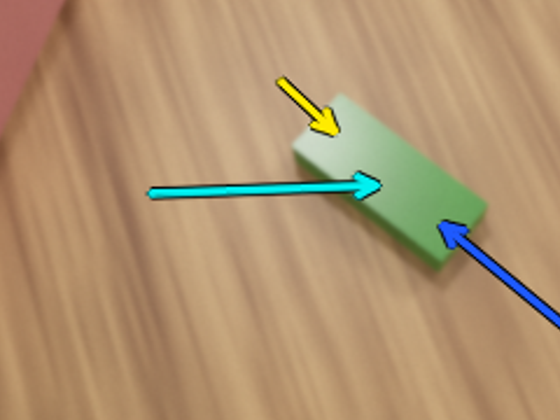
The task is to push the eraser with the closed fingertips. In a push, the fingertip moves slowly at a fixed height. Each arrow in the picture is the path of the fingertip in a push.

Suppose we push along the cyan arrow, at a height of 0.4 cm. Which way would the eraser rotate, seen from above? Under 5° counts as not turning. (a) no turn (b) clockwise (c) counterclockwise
b
